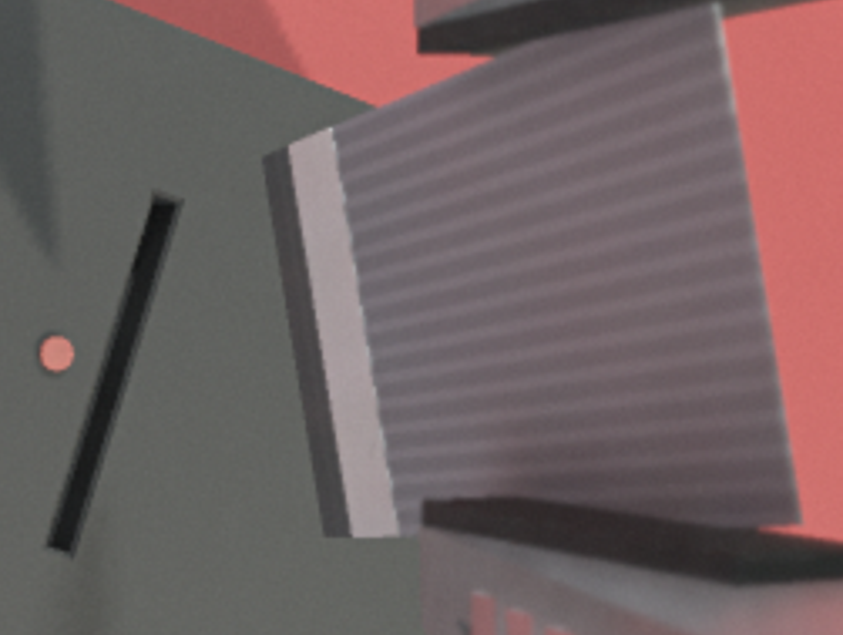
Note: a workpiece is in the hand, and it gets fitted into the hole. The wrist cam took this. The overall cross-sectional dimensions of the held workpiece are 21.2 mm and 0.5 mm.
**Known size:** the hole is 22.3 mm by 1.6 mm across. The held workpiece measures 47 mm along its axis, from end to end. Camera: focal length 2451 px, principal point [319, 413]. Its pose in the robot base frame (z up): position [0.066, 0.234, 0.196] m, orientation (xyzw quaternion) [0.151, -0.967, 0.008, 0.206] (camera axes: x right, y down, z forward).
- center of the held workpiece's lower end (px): [296, 347]
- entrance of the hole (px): [113, 373]
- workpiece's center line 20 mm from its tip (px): [452, 312]
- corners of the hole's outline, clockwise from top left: [156, 194], [179, 202], [70, 553], [47, 546]
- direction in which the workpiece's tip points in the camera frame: [-0.38, 0.06, 0.92]

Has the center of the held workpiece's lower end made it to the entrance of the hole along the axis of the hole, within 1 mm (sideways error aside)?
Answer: no
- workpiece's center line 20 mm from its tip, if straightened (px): [461, 356]
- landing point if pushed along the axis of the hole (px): [189, 341]

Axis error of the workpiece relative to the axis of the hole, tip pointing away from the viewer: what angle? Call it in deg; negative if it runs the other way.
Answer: 2

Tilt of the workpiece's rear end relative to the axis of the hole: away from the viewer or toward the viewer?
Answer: toward

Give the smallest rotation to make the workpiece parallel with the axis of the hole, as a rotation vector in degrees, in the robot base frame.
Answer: [-5, -3, 0]

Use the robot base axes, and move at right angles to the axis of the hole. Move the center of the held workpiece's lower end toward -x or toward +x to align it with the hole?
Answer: +x

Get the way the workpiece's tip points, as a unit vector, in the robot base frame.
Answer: [-0.05, 0.09, -0.99]

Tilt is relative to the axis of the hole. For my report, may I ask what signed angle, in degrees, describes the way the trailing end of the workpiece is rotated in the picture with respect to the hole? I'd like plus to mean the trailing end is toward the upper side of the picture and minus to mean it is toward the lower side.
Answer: +6°

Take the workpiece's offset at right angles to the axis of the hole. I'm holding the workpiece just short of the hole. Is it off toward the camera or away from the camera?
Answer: It's off away from the camera.

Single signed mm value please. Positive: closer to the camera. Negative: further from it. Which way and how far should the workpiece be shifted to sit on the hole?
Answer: 4.7

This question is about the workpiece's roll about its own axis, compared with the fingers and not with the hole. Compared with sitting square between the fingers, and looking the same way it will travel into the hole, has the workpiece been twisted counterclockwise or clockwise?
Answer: counterclockwise

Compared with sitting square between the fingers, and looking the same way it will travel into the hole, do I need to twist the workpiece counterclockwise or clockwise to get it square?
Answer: clockwise

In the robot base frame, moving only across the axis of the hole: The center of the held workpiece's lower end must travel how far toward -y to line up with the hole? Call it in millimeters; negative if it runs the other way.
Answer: -3.3

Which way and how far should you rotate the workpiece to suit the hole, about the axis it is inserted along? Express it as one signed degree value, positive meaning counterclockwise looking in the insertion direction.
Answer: -26°

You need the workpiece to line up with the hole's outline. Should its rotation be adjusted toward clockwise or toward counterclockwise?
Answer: It should be adjusted toward clockwise.
